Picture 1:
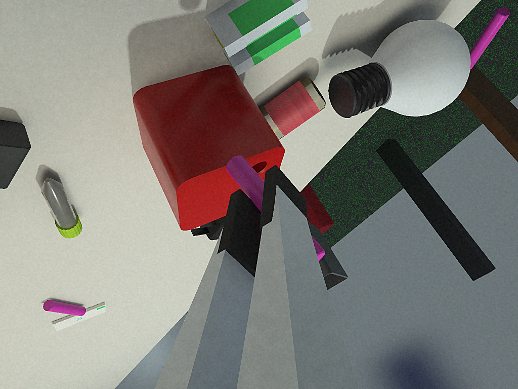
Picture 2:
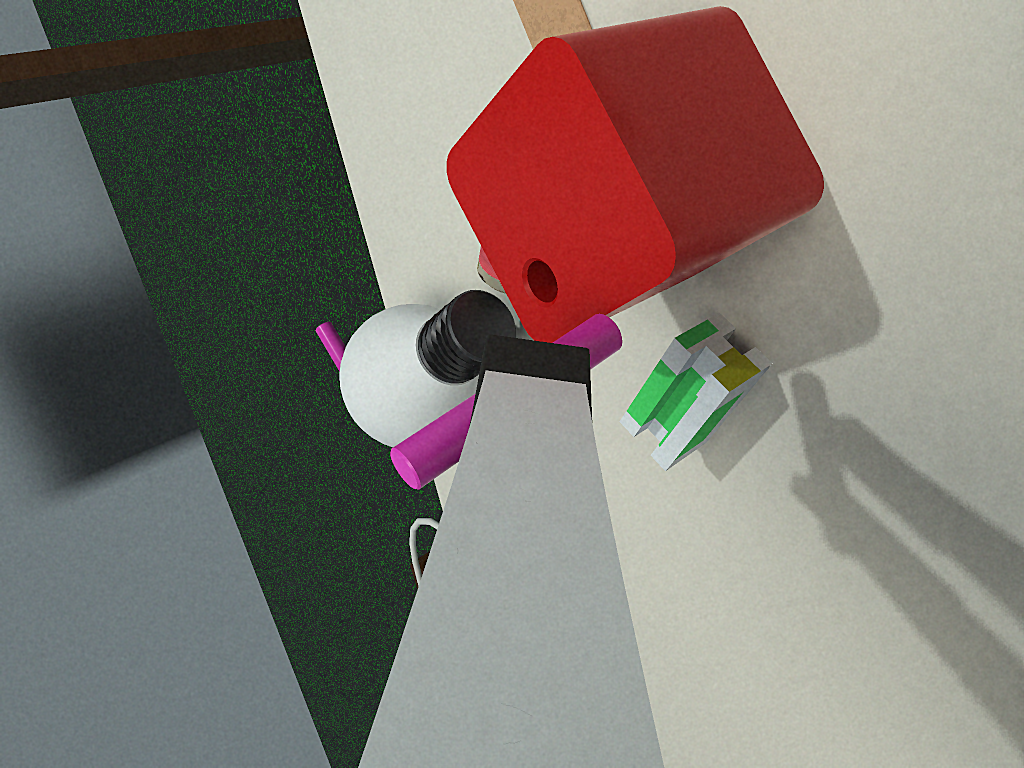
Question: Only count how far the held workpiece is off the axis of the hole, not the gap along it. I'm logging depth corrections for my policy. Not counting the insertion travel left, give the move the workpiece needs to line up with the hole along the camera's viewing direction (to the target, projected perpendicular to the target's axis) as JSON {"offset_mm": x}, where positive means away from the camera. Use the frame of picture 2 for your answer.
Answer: {"offset_mm": 16.7}

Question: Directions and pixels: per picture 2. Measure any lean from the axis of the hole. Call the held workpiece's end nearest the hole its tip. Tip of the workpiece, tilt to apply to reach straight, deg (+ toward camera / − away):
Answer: -8°

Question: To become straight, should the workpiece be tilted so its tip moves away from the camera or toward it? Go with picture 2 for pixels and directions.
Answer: It should be tilted so its tip moves away from the camera.

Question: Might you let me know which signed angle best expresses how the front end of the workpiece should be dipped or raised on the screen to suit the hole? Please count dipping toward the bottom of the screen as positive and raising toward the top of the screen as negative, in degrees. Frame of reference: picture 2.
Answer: +7°

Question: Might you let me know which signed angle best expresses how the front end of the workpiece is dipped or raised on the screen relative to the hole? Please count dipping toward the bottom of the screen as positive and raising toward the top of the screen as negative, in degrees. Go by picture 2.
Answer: -7°

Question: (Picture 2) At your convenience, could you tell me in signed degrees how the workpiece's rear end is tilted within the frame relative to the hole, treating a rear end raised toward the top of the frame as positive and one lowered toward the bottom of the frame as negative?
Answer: -7°

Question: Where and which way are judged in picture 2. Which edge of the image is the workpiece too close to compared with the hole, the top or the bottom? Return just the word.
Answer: bottom

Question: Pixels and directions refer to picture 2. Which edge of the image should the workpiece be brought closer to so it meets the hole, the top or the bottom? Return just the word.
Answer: top

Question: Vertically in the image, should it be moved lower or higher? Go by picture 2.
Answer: Higher
